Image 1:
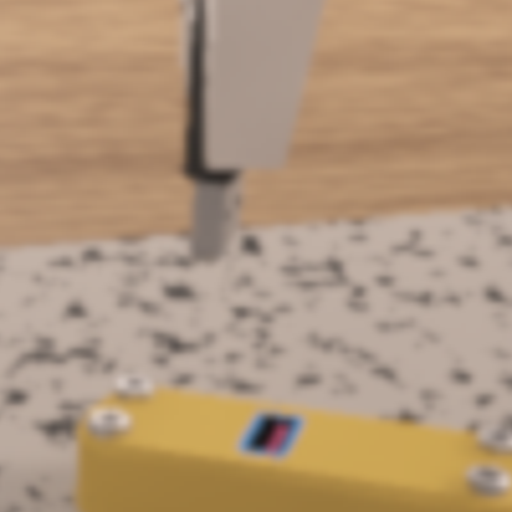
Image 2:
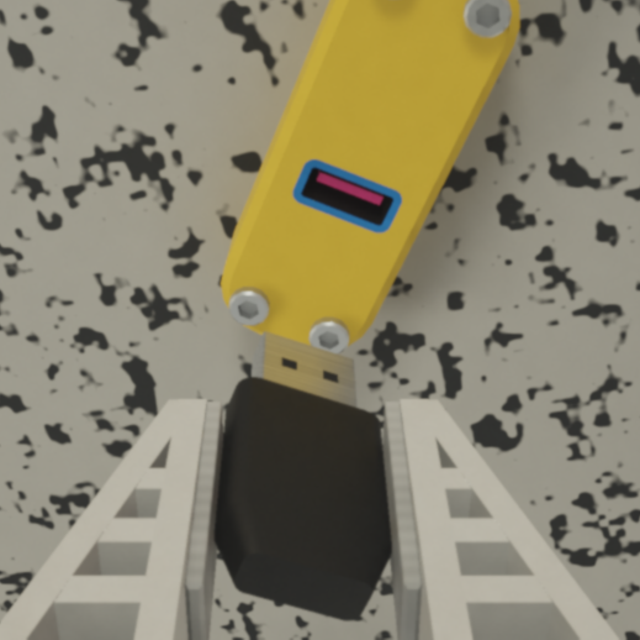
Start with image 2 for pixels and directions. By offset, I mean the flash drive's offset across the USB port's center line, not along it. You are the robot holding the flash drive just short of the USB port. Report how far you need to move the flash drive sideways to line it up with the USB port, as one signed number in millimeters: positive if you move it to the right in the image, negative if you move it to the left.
+3.1 mm
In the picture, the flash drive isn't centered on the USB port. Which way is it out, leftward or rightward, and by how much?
Leftward, 3.1 mm
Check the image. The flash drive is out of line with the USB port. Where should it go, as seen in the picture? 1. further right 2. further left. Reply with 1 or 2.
1
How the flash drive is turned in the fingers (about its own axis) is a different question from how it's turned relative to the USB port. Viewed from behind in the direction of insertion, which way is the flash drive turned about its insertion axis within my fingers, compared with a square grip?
Clockwise
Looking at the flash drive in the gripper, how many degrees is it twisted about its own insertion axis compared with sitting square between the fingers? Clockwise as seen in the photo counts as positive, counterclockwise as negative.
21°
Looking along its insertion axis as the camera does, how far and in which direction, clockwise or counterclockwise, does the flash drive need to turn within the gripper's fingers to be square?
It needs to turn 21° counterclockwise in the fingers.
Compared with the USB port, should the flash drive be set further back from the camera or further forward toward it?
Further forward
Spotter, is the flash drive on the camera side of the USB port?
No
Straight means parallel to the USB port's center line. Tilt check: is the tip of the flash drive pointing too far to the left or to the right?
left
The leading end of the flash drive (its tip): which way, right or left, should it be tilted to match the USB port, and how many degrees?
Right, 5°
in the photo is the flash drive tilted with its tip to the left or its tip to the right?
left
